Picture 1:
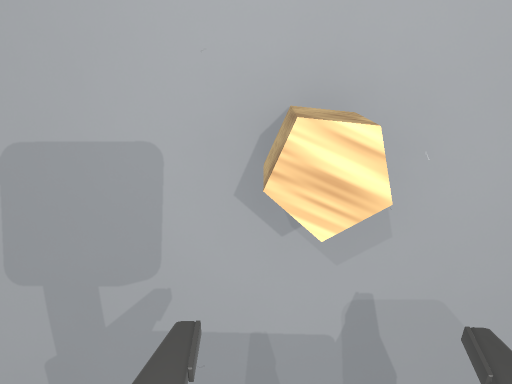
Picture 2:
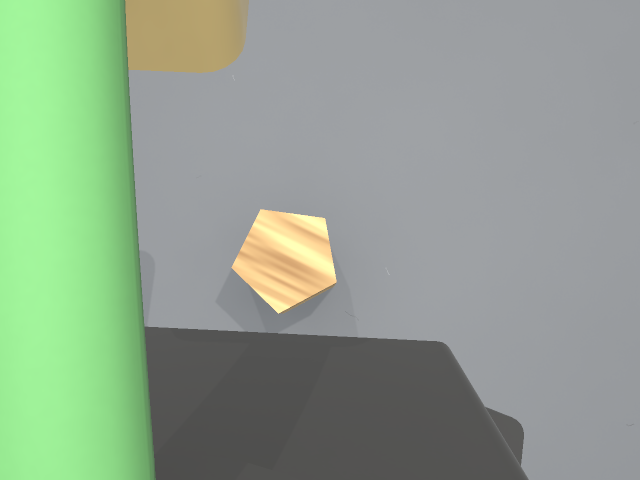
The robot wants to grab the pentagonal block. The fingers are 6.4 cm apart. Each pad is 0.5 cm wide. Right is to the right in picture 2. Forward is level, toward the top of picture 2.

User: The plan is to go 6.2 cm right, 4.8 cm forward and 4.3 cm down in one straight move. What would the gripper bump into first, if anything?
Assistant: The pentagonal block
